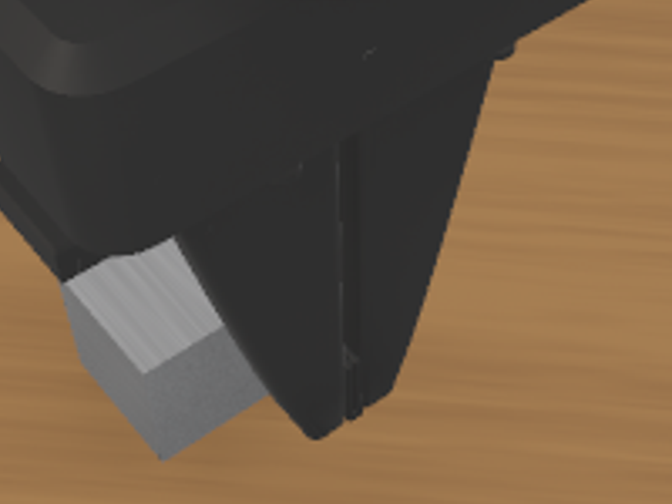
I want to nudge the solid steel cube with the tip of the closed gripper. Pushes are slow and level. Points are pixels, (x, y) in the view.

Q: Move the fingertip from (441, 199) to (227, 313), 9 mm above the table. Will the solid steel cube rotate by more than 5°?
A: No.
